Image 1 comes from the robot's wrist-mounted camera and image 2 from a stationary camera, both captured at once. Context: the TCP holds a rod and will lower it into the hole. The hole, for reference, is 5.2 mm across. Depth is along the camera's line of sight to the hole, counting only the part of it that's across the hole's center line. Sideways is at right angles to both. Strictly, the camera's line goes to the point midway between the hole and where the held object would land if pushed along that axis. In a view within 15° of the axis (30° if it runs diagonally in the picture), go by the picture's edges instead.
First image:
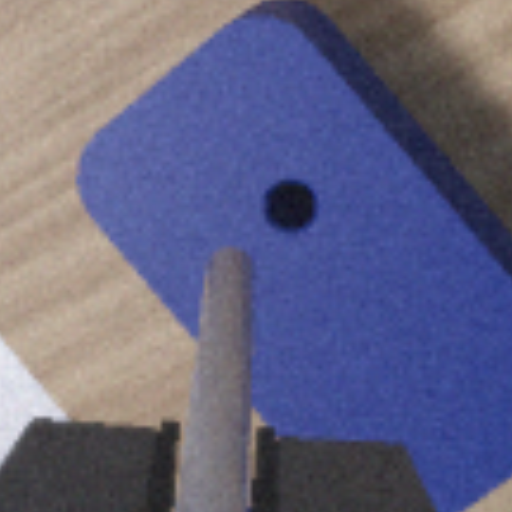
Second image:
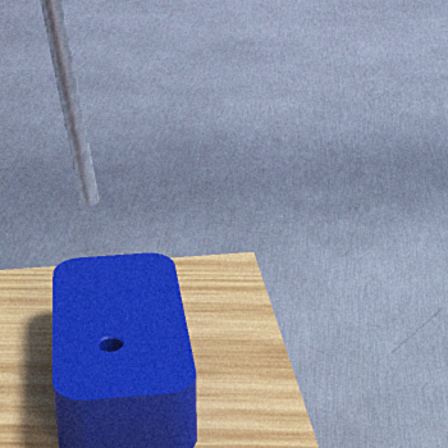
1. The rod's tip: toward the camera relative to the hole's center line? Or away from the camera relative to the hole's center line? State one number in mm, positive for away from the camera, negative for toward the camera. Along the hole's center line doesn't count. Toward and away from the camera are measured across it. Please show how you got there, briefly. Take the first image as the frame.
The first image: leading end at [230, 270], hole at [290, 206]
The second image: leading end at [89, 202], hole at [110, 343]
Let g be the gap along the axis, d the offset away from the first image's camera, and s the offset to the right in the first image
s ≈ -1.5 mm
In the first image it looks 7.2 mm out along the axis: 0.27 g + 0.96 d + 0.02 s = 7.2
In the second image it looks 29.0 mm out along the axis: 0.81 g + 0.19 d + 0.56 s = 29.0
Solving: g = 37.6 mm, d = -3.0 mm
Answer: -3.0

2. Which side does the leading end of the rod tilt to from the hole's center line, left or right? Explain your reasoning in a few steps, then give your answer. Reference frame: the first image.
Leading end at [230, 270]
30 mm back along its center line: [220, 395]
If it were straight, that would be at [150, 387]
The difference has a component of 62.6 px right
At about 15.02 px/mm, that's 62.6 / 15.02 = 4.2 mm
Its tail end leans asin(4.2 / 30) = 8° that way, so its leading end points left
Answer: left

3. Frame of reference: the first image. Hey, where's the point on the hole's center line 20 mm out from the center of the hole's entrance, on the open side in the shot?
[260, 255]

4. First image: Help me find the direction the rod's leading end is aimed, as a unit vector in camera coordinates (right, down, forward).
[0.05, -0.04, 1.00]

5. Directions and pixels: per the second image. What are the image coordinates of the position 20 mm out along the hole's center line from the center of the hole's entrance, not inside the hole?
[105, 267]

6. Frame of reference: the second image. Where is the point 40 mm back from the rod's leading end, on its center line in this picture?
[52, 9]

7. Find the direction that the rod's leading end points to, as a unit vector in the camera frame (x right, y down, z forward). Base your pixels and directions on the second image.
[0.16, 0.91, 0.38]

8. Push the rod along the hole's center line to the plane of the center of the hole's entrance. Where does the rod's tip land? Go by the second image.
[100, 350]

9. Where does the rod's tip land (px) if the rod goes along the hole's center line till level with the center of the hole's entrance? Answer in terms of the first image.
[293, 175]

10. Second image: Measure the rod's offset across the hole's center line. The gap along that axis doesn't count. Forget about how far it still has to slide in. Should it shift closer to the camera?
No

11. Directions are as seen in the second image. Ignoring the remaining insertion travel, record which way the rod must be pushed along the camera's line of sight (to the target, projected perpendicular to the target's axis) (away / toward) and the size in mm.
Away, 2.4 mm

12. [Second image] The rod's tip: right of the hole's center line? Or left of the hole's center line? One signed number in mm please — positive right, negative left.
-2.4
